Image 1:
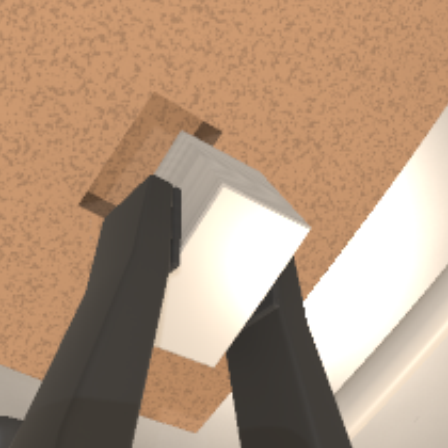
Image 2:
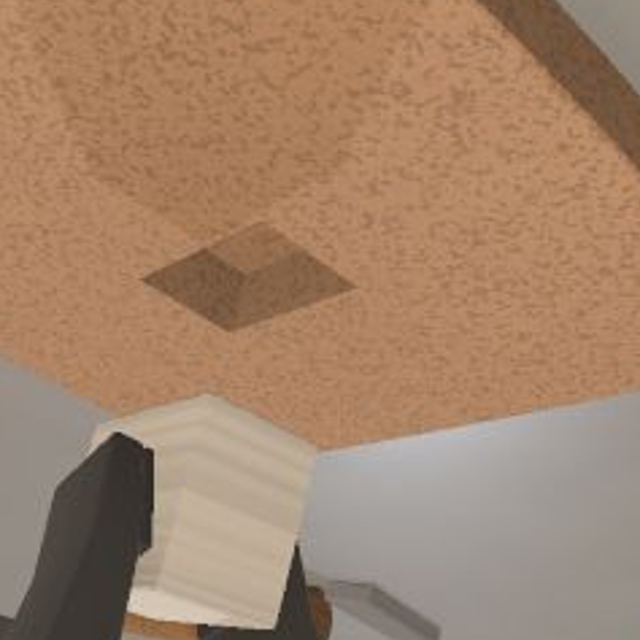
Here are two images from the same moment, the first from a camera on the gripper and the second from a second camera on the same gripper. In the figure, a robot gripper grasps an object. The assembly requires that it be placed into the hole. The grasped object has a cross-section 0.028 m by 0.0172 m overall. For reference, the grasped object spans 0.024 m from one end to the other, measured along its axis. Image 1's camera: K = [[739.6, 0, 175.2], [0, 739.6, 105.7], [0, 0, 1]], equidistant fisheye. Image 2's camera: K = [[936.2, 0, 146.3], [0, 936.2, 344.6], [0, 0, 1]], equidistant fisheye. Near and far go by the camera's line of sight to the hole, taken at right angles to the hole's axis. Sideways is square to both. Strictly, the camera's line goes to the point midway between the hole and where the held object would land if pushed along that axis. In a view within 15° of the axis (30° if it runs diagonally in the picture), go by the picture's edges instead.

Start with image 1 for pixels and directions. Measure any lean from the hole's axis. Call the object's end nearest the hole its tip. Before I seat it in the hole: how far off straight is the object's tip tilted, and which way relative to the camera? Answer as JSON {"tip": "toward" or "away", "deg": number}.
{"tip": "away", "deg": 2}
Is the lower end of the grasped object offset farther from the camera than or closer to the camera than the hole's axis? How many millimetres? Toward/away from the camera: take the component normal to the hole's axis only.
0.9 mm closer
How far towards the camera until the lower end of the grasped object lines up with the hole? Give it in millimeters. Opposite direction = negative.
-0.9
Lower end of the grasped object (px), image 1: [179, 215]
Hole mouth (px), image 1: [150, 168]
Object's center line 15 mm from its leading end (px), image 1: [202, 255]
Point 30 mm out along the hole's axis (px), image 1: [189, 240]
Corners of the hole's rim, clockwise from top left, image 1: [154, 91], [222, 132], [147, 239], [77, 205]
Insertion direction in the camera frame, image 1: [-0.25, -0.33, 0.91]
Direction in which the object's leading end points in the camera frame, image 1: [-0.24, -0.29, 0.92]
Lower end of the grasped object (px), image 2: [202, 432]
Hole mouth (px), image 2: [243, 282]
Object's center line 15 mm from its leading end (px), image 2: [172, 539]
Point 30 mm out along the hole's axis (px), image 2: [188, 479]
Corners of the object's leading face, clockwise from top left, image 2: [98, 421], [210, 390], [318, 443], [195, 464]
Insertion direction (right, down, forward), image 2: [0.28, -0.87, 0.41]
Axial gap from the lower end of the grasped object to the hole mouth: 22.9 mm
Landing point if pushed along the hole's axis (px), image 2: [242, 286]
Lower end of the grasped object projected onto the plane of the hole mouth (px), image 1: [150, 164]
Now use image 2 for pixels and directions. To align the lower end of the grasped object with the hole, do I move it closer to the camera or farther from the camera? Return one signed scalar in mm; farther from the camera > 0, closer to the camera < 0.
-1.0
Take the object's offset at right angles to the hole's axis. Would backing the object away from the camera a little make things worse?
Yes
